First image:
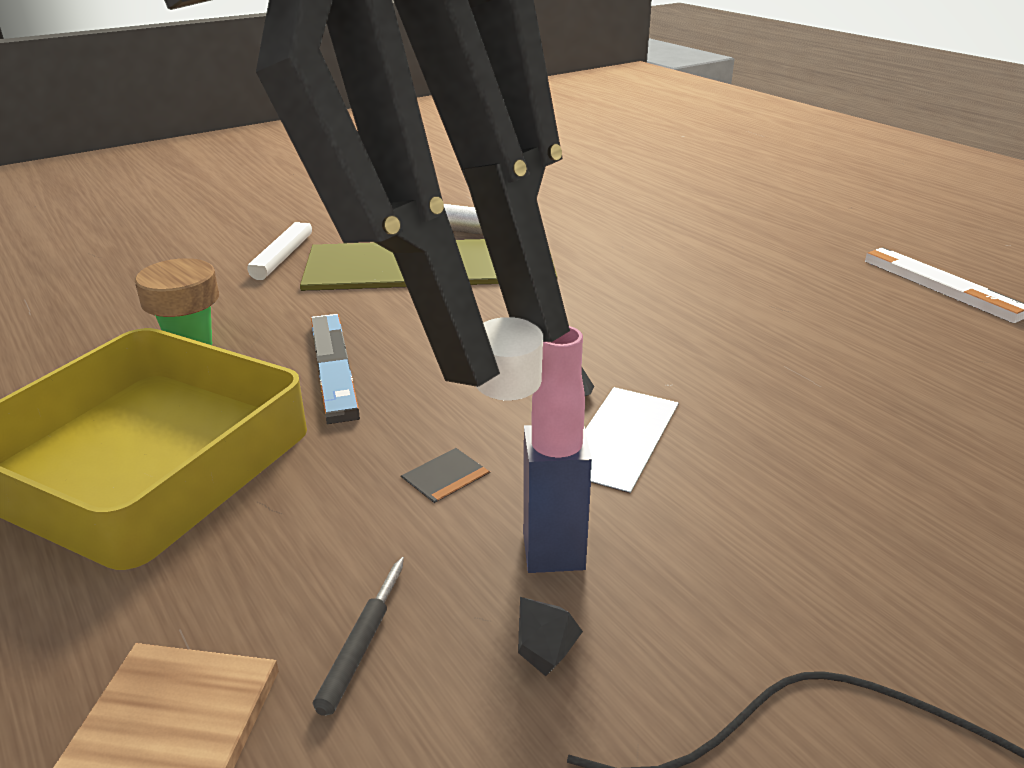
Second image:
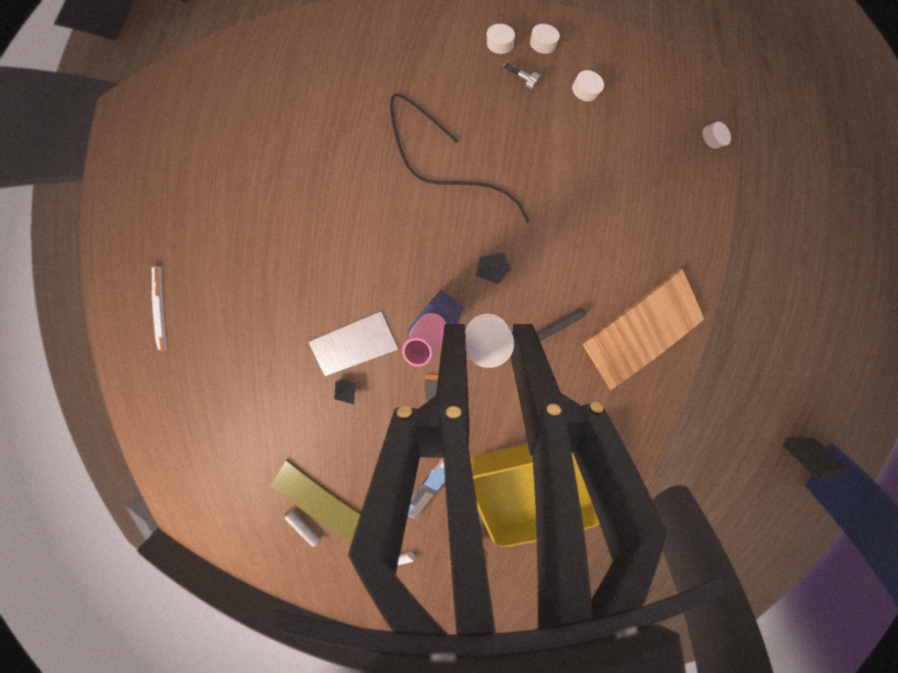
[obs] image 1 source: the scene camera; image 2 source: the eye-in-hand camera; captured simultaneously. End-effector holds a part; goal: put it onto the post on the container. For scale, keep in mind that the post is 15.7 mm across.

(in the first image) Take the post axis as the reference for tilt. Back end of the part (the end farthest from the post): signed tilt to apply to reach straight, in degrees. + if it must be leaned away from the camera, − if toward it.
5.4°
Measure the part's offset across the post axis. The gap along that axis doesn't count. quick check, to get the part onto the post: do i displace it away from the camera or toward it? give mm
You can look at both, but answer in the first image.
away from the camera, 32.1 mm
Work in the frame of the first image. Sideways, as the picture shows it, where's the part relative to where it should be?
Too far left
